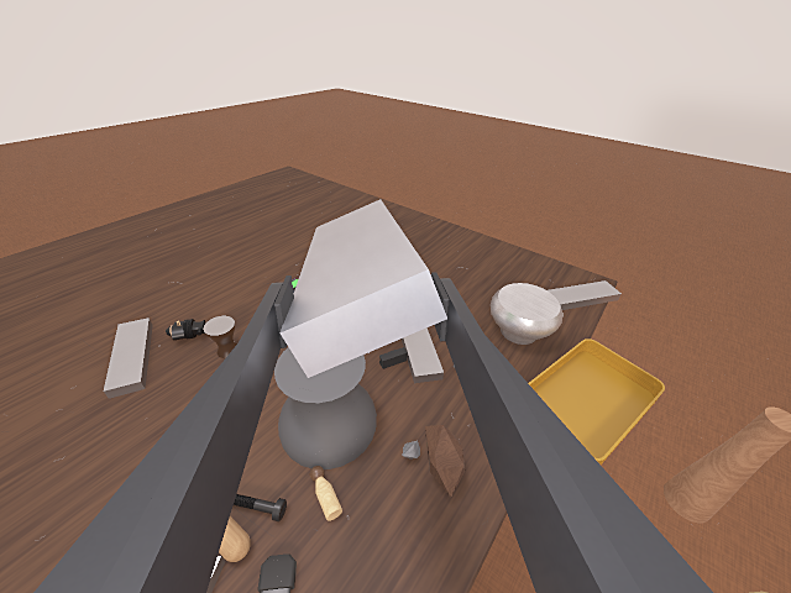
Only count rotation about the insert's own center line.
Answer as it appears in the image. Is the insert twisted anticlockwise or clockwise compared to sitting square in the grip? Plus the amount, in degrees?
Anticlockwise, 22°
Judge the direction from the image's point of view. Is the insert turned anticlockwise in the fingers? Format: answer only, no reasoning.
Yes
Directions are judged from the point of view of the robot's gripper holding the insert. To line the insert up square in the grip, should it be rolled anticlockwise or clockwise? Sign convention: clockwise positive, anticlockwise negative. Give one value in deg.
22
